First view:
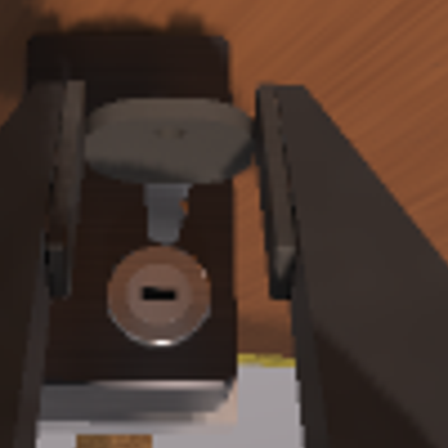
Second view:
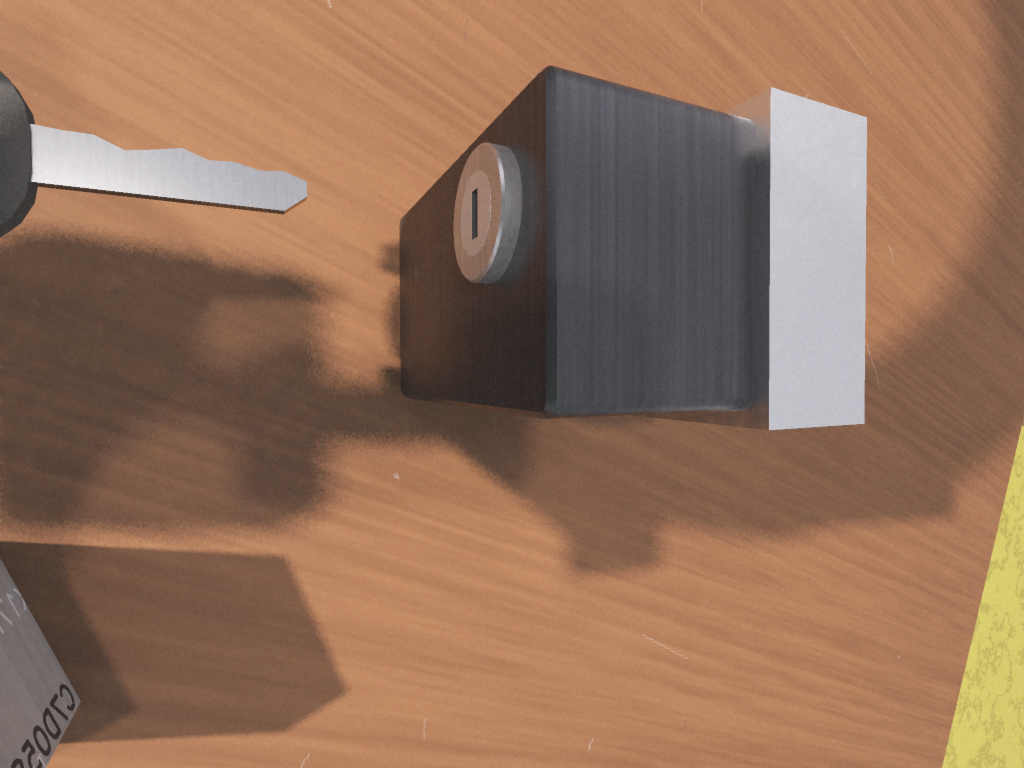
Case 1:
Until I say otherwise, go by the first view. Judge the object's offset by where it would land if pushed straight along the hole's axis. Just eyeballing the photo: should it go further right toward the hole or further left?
It should go further left.

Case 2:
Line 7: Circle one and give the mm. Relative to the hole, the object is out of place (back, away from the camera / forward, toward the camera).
Back, away from the camera, 3.9 mm

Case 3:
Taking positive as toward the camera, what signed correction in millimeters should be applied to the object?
+3.9 mm

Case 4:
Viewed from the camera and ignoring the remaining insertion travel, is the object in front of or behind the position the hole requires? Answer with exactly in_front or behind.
behind
